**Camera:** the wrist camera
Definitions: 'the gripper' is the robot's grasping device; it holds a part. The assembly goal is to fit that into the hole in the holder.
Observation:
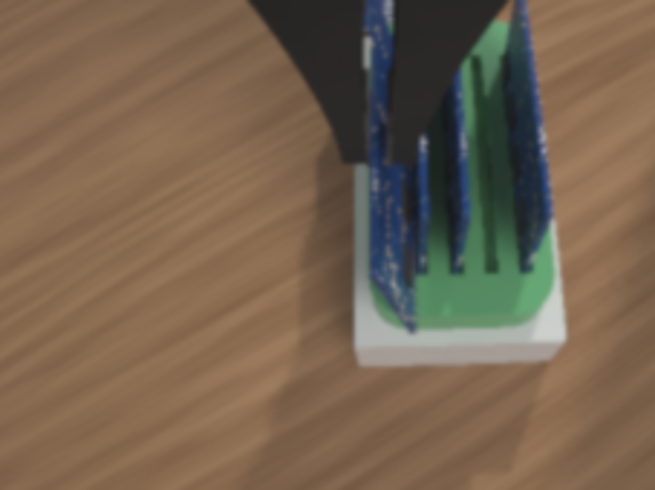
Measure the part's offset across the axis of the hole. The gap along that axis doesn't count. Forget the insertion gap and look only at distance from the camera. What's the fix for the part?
Move it away from the camera.
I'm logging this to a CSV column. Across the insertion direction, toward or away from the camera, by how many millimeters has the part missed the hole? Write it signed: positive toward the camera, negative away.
20.4
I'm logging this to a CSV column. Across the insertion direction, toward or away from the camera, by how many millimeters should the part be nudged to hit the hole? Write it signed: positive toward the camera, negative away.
-20.4
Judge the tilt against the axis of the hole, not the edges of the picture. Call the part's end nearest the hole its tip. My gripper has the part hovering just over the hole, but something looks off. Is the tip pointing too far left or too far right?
Too far right.
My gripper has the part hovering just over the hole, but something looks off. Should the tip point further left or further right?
Further left.
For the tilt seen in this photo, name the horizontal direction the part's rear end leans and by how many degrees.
Left, 11°
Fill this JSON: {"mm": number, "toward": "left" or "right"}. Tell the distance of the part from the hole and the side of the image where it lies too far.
{"mm": 15.8, "toward": "left"}
